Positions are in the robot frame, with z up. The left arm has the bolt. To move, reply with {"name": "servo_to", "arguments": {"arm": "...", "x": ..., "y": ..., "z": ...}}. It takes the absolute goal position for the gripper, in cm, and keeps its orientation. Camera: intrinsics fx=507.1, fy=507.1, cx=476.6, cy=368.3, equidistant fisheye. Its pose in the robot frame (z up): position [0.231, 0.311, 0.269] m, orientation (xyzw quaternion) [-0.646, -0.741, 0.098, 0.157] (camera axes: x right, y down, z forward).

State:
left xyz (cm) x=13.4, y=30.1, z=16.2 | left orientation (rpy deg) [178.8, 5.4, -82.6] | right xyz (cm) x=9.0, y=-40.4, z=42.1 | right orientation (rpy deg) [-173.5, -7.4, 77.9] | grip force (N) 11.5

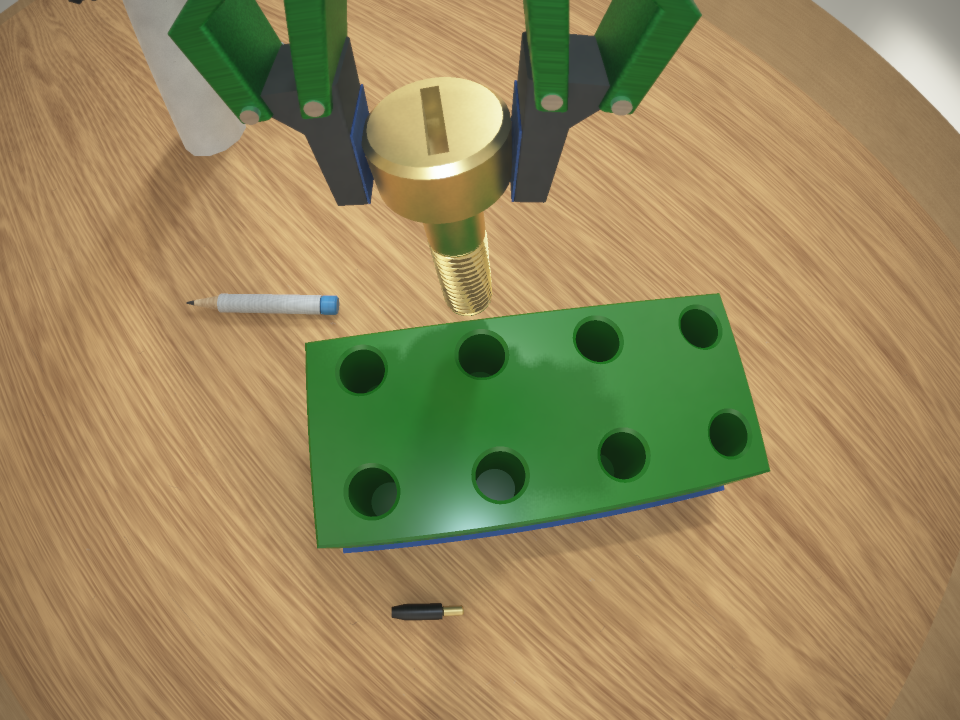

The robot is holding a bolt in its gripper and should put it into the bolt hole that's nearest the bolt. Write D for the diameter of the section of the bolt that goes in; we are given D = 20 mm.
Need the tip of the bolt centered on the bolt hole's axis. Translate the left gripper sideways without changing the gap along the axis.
{"name": "servo_to", "arguments": {"arm": "left", "x": 14.9, "y": 30.9, "z": 16.2}}
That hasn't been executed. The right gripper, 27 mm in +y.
{"name": "servo_to", "arguments": {"arm": "right", "x": 9.0, "y": -37.7, "z": 42.1}}
